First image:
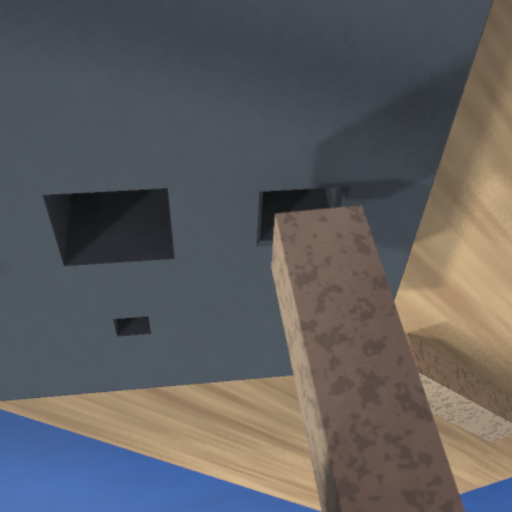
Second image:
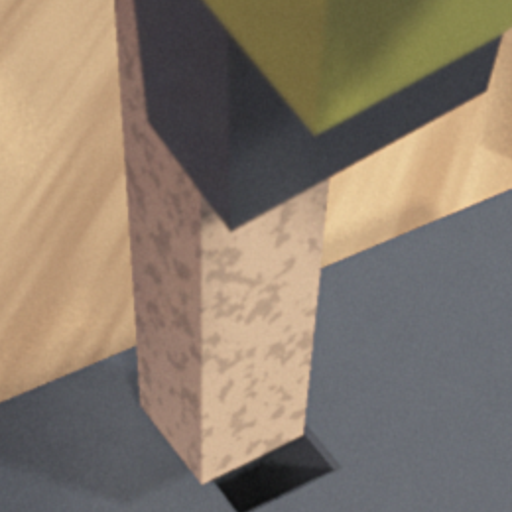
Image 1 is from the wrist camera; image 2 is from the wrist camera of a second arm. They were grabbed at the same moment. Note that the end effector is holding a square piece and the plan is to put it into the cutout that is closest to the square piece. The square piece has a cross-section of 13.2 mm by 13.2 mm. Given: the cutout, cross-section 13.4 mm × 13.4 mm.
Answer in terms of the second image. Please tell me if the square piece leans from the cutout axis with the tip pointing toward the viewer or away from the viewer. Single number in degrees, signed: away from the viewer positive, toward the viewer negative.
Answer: -1

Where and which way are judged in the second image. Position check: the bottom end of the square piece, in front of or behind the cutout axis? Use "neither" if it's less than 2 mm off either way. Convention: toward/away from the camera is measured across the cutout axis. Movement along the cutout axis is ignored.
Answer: In front

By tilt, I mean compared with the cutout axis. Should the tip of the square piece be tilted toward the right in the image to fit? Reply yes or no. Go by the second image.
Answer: no

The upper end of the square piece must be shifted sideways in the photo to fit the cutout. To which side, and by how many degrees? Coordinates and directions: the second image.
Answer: Right, 3°

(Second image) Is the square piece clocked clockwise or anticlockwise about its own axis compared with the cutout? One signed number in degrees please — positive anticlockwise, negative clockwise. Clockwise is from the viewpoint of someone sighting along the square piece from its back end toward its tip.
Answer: 0

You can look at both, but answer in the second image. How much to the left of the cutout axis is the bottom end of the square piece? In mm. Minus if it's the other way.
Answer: 4.5

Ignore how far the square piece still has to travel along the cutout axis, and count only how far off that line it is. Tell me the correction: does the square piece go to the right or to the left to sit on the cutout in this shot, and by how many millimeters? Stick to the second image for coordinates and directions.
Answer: To the right, 4.5 millimeters
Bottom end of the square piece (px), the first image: (314, 235)
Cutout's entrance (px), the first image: (301, 217)
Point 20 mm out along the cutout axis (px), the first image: (320, 321)
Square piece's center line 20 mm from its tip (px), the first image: (344, 348)
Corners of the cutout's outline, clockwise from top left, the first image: (263, 194), (345, 189), (335, 239), (260, 244)
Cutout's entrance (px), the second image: (256, 448)
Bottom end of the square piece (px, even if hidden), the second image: (220, 422)
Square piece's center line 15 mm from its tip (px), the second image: (222, 327)
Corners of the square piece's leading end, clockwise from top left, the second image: (145, 408), (237, 366), (297, 435), (203, 482)
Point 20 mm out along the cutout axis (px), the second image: (273, 334)
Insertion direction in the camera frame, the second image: [-0.04, 0.59, 0.81]
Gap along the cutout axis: 7.8 mm
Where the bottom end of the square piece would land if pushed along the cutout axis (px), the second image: (216, 463)
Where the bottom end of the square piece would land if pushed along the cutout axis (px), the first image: (307, 197)
